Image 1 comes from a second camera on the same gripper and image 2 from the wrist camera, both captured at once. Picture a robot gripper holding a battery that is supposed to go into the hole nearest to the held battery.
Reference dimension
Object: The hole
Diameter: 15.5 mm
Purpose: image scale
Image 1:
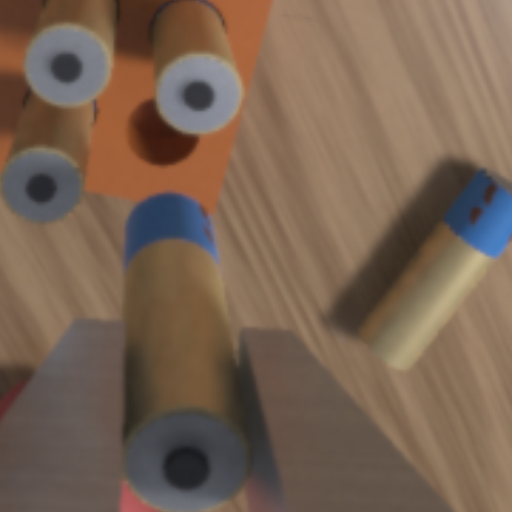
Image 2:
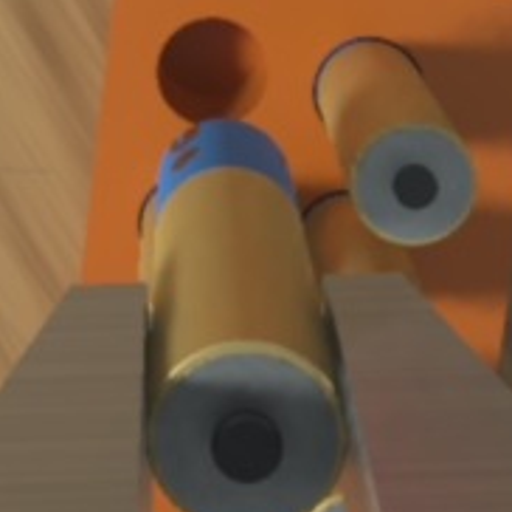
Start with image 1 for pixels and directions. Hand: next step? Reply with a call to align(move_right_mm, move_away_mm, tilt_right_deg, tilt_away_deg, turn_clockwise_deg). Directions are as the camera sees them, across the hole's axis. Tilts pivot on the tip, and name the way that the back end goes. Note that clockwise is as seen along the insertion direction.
align(0.1, 0.1, 0, 0, 0)
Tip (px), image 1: [168, 231]
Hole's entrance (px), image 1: [162, 131]
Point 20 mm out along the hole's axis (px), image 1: [165, 173]
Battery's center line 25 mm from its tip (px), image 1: [175, 324]
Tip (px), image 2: [224, 182]
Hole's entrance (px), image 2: [212, 72]
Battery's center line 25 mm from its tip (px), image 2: [233, 284]
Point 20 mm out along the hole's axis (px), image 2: [216, 118]
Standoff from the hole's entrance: 41.7 mm
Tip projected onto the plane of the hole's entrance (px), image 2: [213, 73]
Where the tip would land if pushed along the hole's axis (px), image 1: [162, 131]
